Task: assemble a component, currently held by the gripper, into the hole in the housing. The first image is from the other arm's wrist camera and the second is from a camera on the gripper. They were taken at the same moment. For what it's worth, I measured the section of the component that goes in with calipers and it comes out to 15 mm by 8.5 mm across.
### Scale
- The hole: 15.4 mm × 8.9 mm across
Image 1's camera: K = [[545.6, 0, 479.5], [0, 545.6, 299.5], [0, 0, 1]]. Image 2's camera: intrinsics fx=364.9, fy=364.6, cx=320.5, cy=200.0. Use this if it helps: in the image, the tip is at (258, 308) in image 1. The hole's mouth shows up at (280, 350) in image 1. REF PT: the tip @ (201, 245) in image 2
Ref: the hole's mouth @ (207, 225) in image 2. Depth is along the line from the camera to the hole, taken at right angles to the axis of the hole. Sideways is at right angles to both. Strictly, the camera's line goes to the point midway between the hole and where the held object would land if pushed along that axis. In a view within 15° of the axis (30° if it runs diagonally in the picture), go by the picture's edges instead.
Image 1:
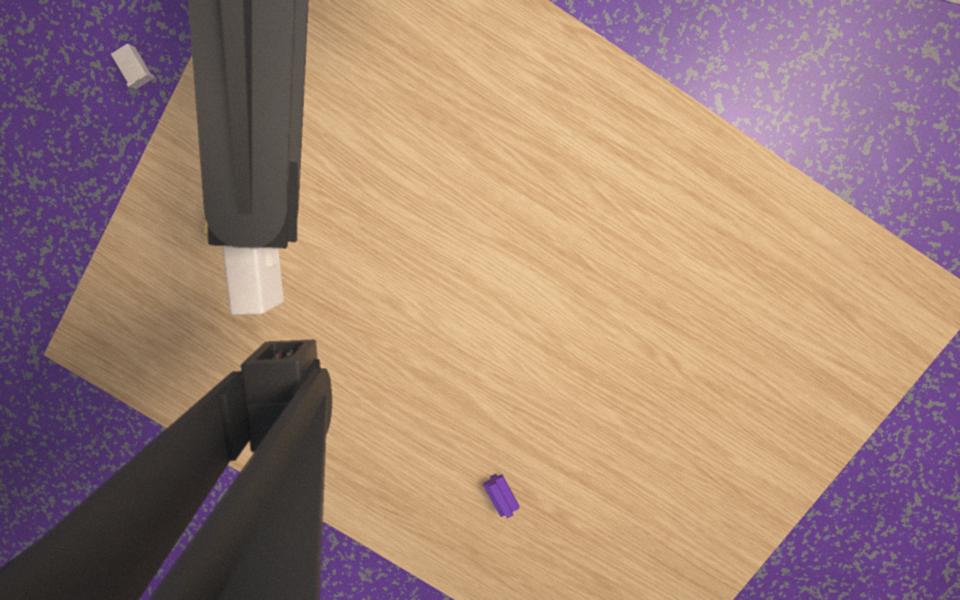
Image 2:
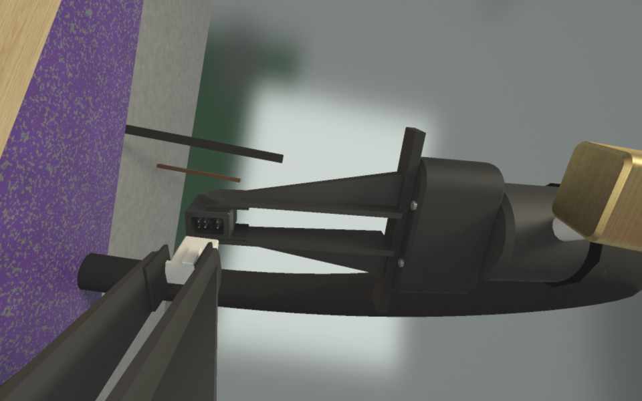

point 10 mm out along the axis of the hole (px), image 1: (277, 314)
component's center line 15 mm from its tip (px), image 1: (252, 251)
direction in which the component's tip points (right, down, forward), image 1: [0.03, 0.98, 0.20]
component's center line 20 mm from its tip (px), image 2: (189, 269)
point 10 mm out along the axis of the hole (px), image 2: (202, 235)
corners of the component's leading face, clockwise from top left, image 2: (185, 235), (218, 239), (217, 255), (184, 252)
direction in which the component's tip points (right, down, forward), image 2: [-0.06, -0.36, 0.93]
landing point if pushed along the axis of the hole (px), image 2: (207, 234)
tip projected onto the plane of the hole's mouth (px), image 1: (263, 351)

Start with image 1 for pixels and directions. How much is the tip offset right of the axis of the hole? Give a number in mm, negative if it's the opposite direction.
-4.4

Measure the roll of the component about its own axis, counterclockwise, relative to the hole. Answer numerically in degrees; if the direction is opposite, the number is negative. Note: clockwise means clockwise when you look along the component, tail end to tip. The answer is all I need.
-6

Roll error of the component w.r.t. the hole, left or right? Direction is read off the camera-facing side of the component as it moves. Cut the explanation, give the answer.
left

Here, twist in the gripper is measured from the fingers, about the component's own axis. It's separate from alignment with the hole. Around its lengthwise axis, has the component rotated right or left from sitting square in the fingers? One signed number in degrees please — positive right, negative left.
-12

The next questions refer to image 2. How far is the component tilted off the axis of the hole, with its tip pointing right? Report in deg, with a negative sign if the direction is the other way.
0

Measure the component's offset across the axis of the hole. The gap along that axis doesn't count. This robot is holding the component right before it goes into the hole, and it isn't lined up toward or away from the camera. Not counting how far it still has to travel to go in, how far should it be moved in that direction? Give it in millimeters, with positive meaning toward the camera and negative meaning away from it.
+4.3 mm
